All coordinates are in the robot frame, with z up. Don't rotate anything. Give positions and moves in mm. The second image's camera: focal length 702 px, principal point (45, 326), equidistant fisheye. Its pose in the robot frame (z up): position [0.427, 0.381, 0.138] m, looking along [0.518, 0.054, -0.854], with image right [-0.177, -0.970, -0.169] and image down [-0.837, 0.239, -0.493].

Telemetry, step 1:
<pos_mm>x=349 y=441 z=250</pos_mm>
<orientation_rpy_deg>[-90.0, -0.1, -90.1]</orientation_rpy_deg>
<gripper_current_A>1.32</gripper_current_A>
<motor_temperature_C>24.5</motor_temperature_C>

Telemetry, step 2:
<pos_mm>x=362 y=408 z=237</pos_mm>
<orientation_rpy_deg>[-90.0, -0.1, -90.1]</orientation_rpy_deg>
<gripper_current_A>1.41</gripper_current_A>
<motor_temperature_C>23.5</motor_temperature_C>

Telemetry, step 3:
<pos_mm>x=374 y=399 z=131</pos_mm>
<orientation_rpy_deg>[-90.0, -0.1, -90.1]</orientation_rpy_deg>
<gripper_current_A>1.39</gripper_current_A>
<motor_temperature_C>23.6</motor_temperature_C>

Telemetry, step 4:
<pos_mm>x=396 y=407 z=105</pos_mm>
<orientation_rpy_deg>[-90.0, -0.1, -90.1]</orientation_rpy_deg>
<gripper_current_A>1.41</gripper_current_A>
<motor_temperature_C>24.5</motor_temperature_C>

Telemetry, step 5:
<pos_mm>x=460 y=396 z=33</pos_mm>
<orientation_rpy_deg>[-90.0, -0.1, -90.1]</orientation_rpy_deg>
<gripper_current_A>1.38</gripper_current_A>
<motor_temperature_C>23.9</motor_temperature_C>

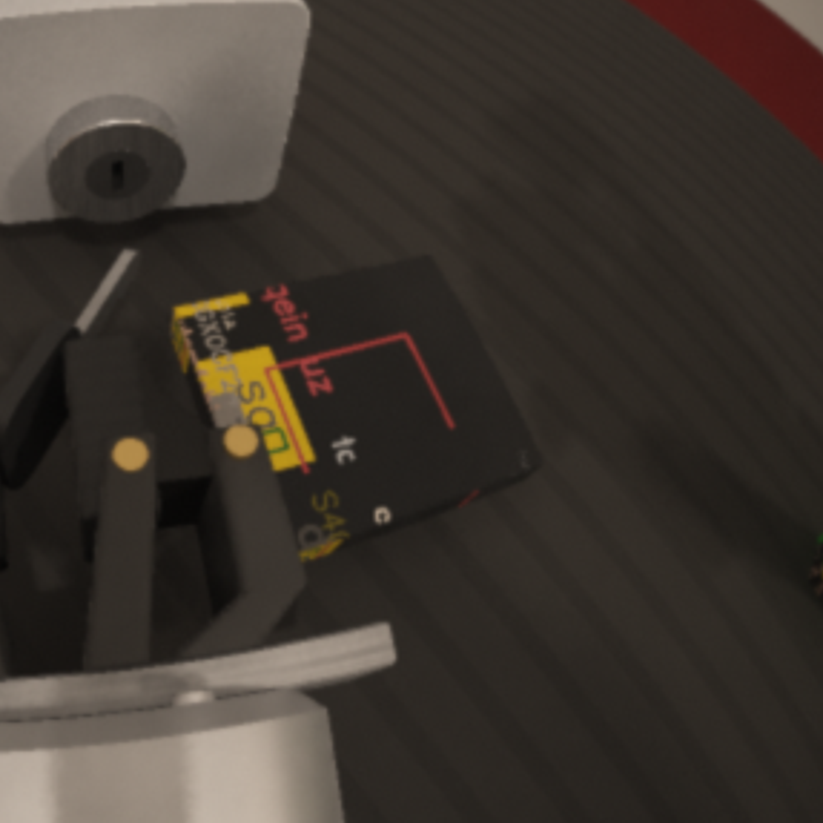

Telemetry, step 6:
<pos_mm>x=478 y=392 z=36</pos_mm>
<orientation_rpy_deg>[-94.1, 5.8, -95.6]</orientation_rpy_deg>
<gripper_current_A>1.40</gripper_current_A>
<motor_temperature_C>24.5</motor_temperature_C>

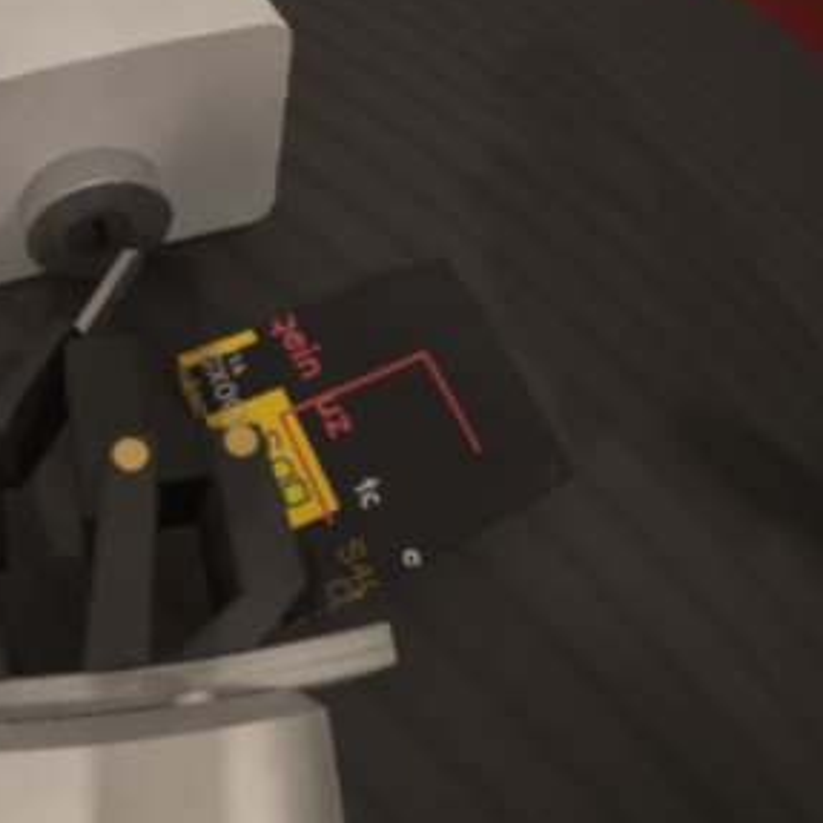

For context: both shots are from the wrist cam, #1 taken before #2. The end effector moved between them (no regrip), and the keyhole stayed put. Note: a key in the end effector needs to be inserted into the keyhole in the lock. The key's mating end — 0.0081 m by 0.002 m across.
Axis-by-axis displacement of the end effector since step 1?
x=129 y=-49 z=-214
